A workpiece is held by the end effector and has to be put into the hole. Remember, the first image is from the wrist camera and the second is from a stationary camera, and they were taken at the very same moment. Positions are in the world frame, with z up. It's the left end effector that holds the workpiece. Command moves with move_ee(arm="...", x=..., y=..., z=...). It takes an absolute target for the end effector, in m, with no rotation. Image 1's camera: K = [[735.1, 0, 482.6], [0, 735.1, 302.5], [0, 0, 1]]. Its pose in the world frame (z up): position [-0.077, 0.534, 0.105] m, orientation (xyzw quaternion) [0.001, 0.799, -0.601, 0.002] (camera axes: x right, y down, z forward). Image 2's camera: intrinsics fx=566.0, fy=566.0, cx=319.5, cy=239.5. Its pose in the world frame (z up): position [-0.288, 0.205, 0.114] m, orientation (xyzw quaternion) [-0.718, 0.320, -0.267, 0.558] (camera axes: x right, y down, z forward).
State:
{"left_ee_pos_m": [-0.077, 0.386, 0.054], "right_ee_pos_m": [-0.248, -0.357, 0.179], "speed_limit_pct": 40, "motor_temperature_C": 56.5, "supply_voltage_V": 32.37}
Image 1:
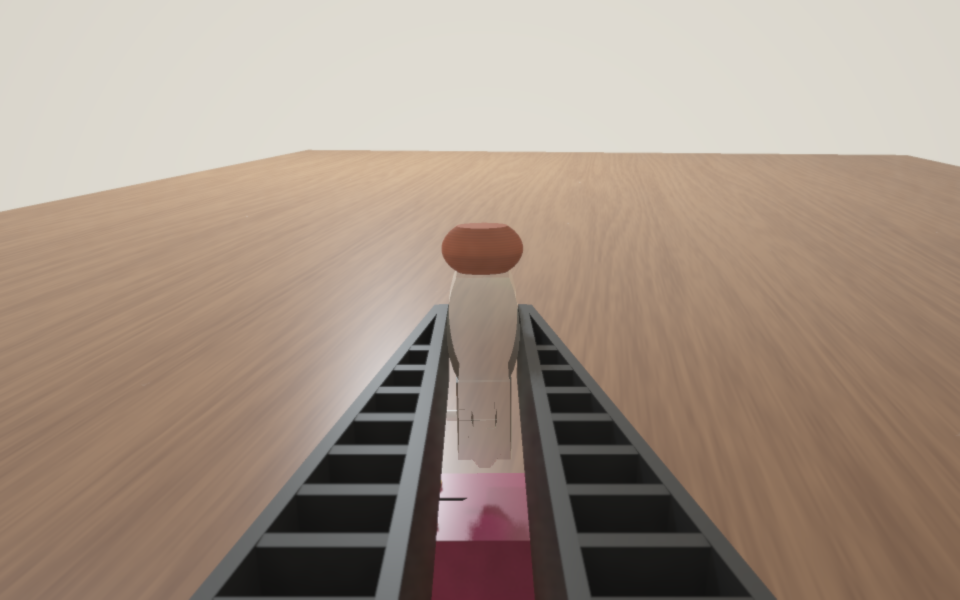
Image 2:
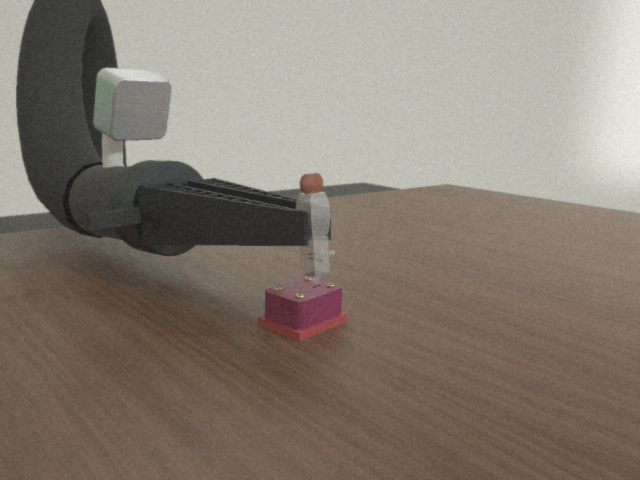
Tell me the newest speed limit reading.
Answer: 40%
